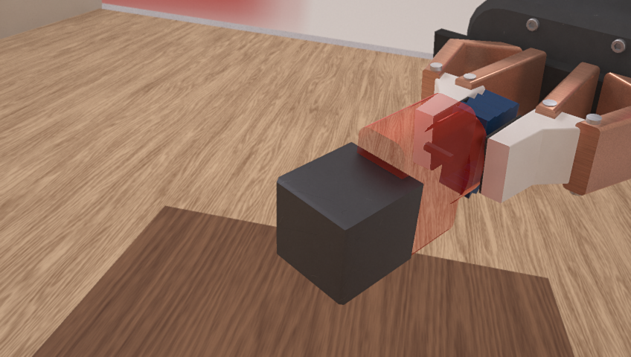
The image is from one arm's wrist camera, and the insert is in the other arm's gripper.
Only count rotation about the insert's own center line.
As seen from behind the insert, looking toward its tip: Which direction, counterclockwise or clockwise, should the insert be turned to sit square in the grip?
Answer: Clockwise
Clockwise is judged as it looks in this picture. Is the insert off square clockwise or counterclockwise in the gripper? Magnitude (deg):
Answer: Clockwise, 4.3°
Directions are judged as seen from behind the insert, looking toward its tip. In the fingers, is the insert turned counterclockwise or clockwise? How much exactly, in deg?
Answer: Counterclockwise, 4.3°
